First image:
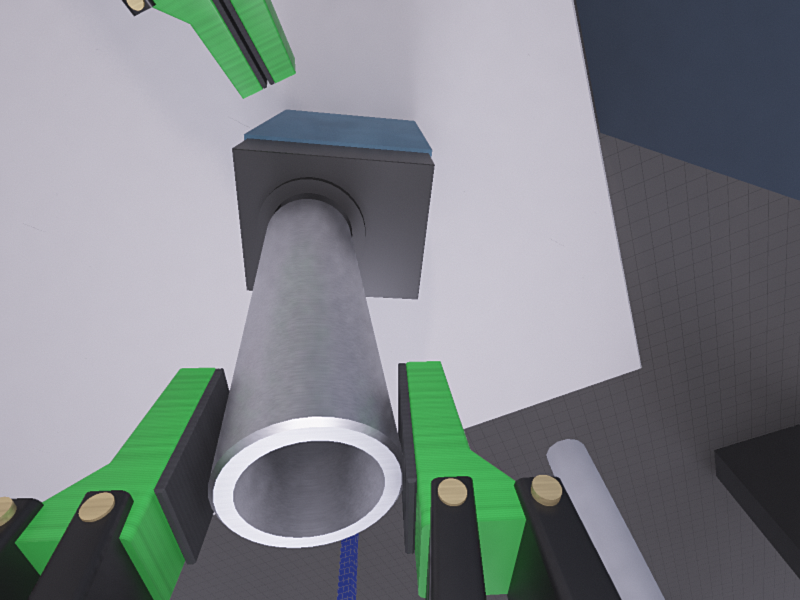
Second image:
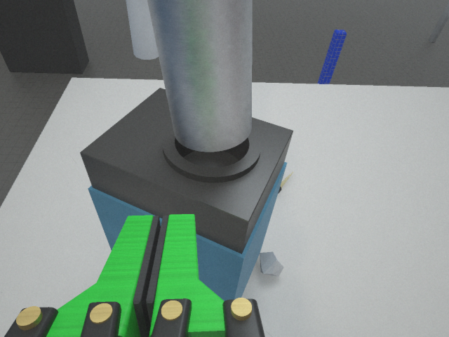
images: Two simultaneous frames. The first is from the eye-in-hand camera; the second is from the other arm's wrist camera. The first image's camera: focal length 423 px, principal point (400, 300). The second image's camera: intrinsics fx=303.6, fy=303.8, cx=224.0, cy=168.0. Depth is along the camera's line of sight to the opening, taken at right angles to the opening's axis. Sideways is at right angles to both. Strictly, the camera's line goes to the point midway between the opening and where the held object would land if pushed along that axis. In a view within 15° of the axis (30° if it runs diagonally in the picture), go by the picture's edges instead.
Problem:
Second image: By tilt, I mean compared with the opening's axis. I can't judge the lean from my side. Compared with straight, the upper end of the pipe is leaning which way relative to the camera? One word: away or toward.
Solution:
away
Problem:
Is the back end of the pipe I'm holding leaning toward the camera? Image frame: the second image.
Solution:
No.
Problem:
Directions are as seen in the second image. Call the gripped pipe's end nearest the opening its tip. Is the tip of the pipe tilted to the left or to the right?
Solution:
The tip is tilted to the right.
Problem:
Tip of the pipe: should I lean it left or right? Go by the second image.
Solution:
Left.
